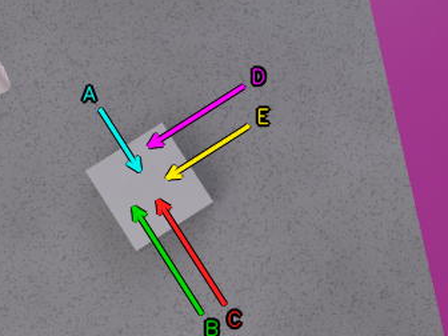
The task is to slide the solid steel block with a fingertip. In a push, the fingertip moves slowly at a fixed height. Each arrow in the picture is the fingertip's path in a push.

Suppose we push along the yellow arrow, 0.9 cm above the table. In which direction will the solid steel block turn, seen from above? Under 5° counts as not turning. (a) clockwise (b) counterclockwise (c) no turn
c
